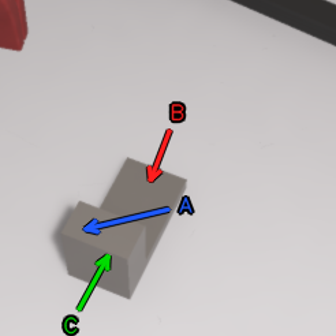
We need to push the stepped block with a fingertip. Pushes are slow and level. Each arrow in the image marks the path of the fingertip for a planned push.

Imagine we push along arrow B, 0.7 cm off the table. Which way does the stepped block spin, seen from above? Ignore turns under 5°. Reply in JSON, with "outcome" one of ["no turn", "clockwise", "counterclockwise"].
{"outcome": "no turn"}
